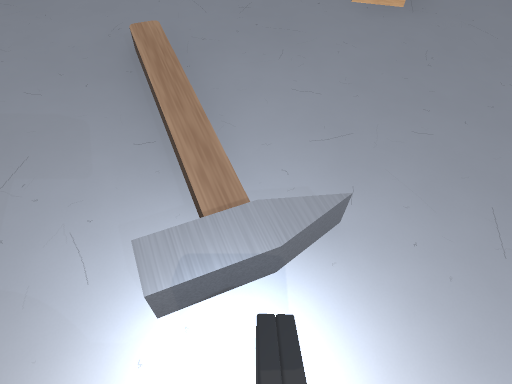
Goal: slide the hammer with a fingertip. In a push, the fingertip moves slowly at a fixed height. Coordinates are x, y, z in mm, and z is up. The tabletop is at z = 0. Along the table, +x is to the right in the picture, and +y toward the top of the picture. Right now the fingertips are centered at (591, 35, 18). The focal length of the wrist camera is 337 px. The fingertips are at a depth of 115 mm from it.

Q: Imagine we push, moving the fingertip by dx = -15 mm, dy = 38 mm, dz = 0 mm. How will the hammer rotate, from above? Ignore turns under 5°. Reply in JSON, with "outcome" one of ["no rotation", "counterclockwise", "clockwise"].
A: {"outcome": "no rotation"}
